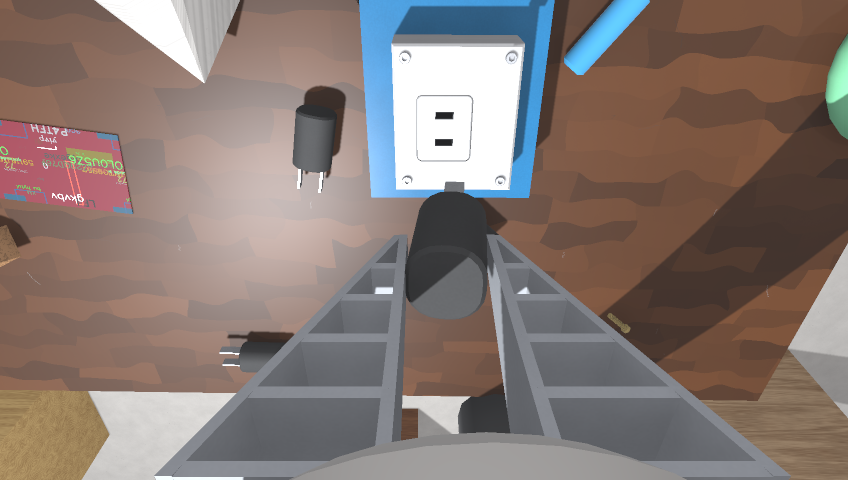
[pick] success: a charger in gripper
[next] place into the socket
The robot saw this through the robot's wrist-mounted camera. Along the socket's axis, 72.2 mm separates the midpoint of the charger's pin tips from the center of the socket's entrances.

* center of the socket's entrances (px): [444, 129]
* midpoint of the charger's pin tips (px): [454, 200]
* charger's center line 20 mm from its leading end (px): [451, 229]
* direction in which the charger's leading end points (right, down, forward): [0.10, -0.50, 0.86]
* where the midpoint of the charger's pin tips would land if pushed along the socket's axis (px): [446, 127]

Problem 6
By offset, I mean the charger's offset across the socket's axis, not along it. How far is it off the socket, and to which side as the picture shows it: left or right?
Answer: 1 mm to the right

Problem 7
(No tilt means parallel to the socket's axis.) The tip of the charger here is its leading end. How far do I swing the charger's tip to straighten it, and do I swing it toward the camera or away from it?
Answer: 3°, toward the camera

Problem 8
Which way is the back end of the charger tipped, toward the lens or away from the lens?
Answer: Toward the lens

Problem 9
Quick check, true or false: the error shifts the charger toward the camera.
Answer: True

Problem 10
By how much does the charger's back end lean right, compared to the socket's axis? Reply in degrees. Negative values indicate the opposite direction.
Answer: -5

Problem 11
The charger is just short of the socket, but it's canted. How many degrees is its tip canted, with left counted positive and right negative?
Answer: -5°
